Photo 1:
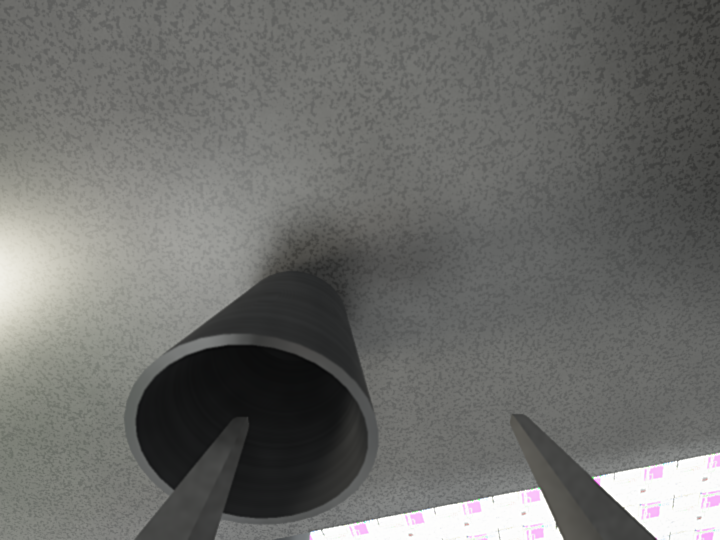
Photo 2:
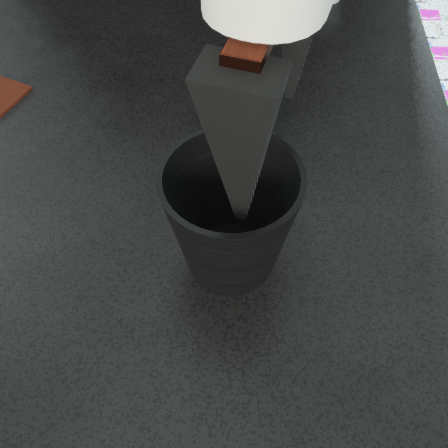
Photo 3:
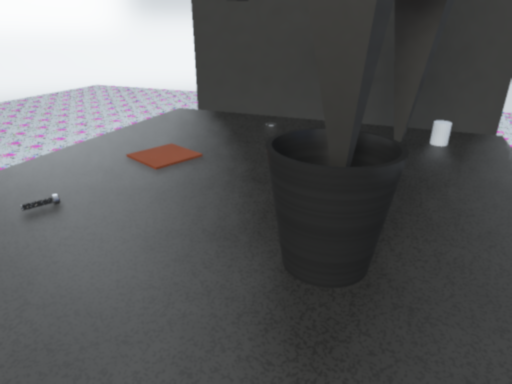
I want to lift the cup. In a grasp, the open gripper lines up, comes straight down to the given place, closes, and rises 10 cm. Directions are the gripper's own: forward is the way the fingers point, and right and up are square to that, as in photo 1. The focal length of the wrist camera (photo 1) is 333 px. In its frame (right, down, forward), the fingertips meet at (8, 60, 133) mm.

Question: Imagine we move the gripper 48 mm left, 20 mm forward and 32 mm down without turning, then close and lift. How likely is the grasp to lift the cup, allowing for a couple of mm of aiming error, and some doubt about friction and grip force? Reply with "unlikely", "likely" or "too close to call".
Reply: unlikely

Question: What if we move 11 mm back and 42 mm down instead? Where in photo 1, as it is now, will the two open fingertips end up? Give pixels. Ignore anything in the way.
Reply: (252, 521) and (506, 517)
